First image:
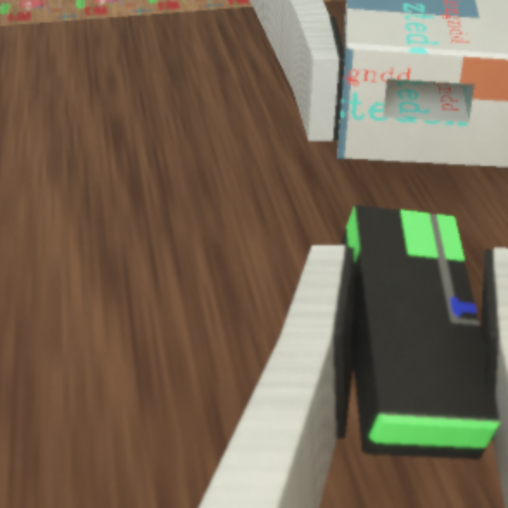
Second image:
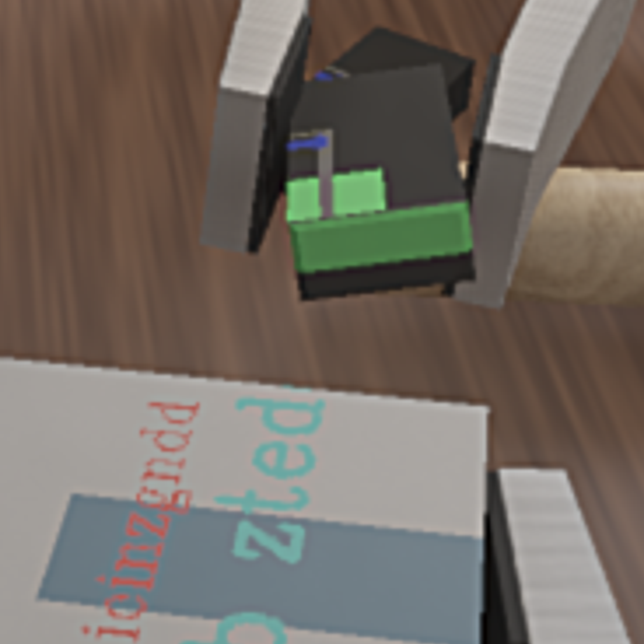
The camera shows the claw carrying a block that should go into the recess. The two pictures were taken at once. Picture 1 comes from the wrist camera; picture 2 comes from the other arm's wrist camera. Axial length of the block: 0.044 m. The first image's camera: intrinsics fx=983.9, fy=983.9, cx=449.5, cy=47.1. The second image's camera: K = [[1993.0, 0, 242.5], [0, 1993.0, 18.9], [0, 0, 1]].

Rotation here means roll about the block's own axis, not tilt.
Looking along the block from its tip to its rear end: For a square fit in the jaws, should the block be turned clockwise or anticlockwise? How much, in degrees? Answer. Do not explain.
17° clockwise
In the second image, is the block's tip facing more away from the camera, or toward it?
Toward
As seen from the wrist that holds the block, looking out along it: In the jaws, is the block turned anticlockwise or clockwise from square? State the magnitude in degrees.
17° clockwise
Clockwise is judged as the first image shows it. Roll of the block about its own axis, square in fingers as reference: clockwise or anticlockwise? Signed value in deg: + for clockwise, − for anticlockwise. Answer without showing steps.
17
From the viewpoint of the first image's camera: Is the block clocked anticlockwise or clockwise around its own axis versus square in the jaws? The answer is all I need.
Clockwise
